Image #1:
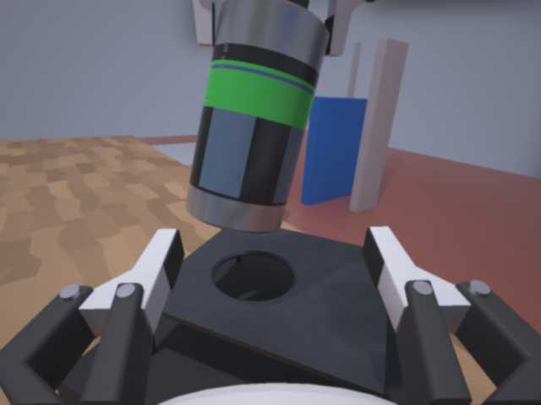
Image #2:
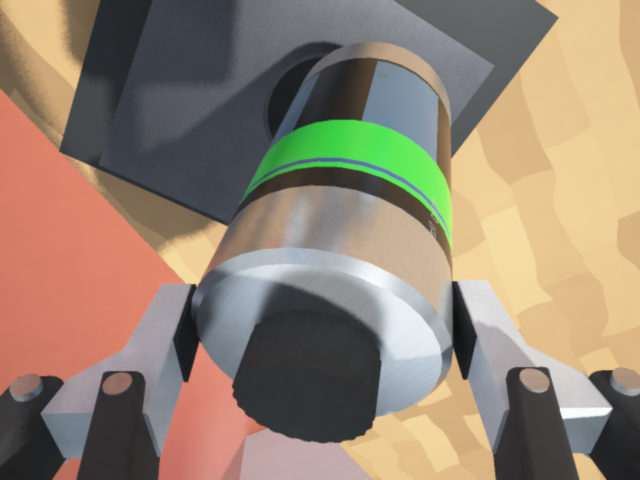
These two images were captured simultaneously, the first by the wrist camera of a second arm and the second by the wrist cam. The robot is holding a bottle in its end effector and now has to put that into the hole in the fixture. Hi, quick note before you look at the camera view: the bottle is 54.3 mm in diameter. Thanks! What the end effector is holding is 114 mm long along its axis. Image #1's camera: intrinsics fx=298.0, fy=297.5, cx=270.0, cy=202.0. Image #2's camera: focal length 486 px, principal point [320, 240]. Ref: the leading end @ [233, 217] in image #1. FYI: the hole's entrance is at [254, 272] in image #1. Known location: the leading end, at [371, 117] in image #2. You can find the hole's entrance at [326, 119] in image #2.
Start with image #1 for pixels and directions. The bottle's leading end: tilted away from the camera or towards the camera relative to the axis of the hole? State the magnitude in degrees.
towards, 9°
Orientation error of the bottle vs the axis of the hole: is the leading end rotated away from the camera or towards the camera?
towards
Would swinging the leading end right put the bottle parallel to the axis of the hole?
yes
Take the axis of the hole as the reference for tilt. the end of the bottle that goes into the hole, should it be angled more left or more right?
right
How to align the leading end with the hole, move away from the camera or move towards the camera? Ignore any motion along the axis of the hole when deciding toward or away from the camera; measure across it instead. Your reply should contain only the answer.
away
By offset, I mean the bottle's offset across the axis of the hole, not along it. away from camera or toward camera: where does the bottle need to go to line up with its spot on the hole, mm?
away from camera, 20 mm
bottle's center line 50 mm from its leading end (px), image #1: [253, 127]
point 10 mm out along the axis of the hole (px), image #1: [255, 260]
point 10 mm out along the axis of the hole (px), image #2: [327, 127]
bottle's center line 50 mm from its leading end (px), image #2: [351, 200]
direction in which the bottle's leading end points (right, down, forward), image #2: [0.19, -0.65, 0.73]
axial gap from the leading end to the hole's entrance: 51 mm
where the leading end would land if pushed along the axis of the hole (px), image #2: [361, 77]
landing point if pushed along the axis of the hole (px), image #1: [232, 291]
